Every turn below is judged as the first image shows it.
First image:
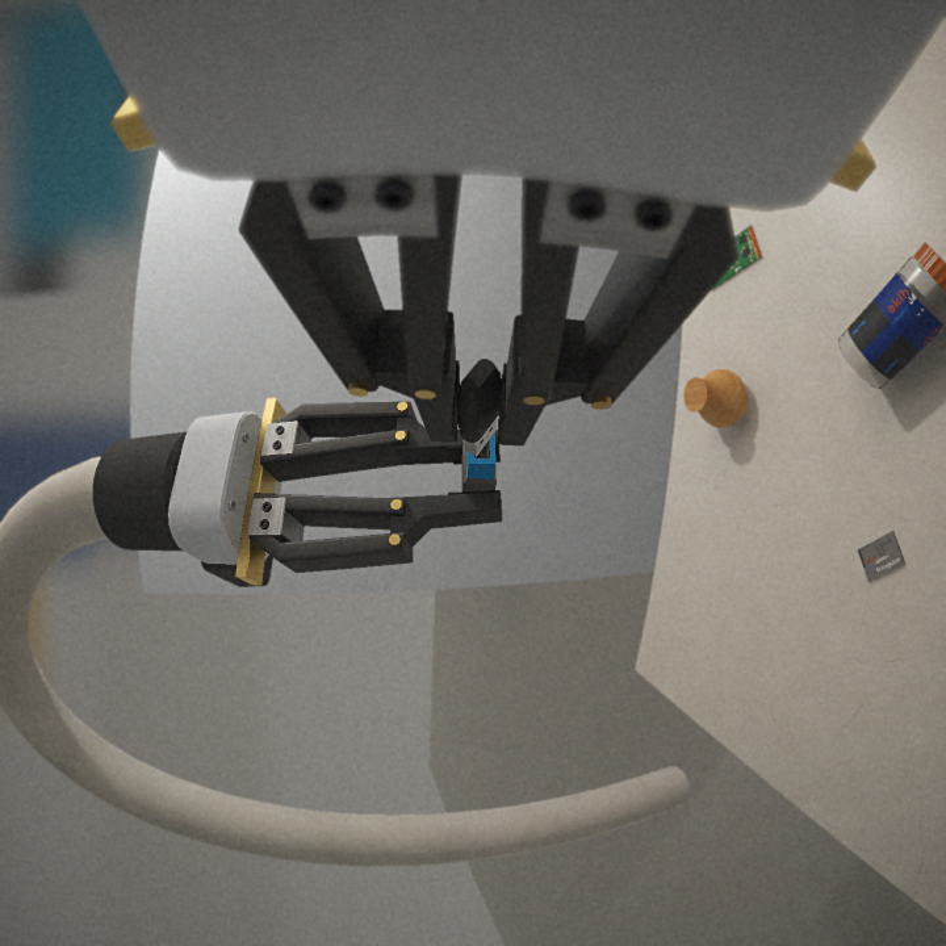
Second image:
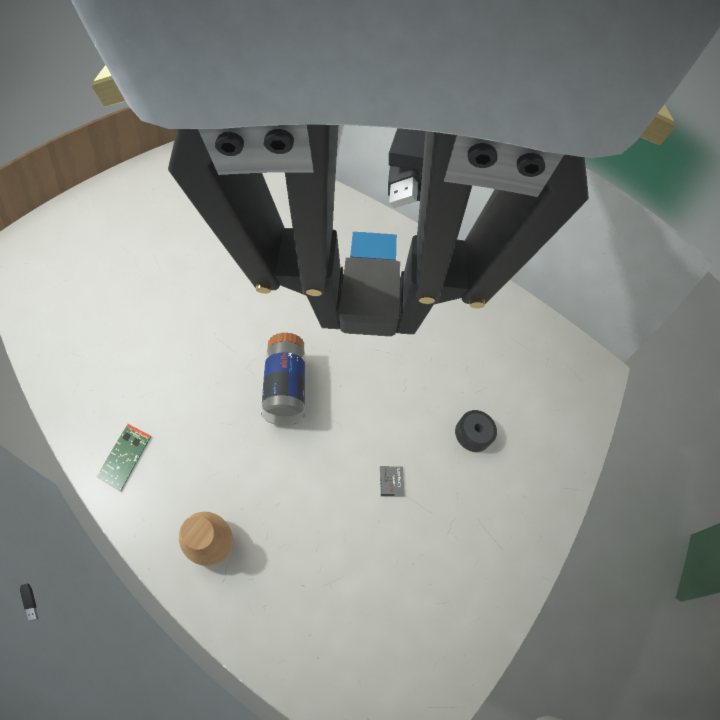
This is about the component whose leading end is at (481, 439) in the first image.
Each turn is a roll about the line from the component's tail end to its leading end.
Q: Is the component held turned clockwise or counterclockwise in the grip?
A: Clockwise
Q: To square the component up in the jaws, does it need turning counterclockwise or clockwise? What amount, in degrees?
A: Counterclockwise, 32 degrees
